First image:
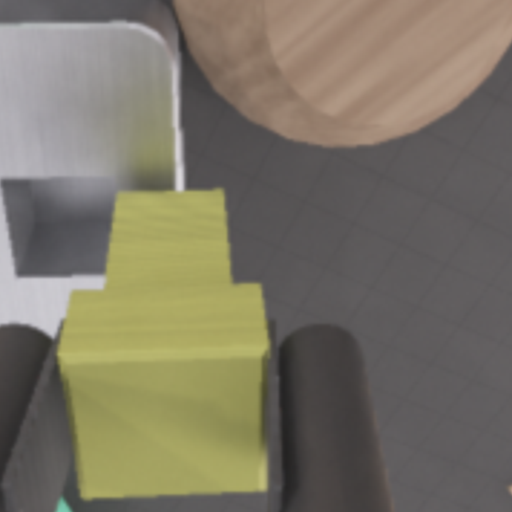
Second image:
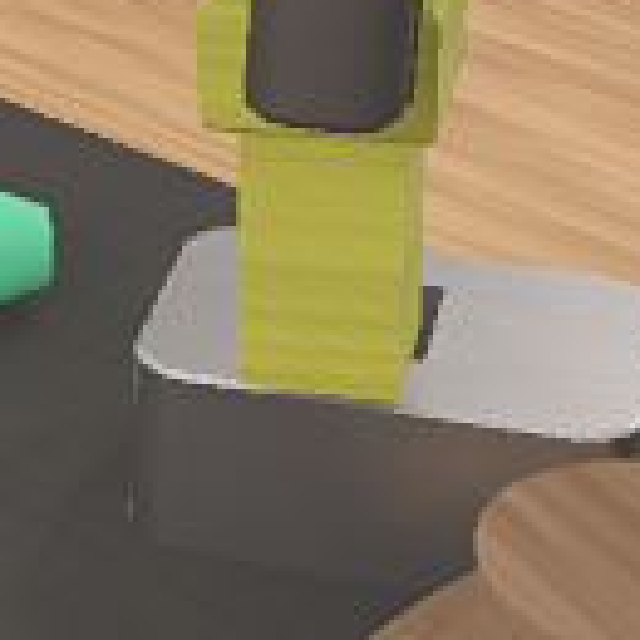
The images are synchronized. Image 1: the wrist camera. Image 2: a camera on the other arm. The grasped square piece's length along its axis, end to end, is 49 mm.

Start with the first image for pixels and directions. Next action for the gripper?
Tilt the grasped square piece's back end 3° towards the camera, pivoting on its leading end. Move the grasped square piece 1.97 cm left and 0.46 cm away from the camera. Then push it straight in.

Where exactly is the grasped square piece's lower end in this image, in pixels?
(172, 237)

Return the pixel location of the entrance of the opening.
(63, 228)

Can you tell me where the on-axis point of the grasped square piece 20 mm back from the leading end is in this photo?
(171, 301)

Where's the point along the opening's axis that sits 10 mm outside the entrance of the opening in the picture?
(56, 254)

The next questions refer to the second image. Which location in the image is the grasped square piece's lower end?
(331, 354)

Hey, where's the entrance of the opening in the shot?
(354, 312)

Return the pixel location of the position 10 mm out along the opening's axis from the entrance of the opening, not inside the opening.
(359, 243)

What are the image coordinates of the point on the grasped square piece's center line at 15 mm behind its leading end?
(332, 243)

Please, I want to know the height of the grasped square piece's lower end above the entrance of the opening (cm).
0.49

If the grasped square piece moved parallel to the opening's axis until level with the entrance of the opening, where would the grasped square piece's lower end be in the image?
(328, 389)

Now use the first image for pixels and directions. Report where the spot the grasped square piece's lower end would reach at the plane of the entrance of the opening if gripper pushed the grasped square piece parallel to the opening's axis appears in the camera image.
(173, 225)
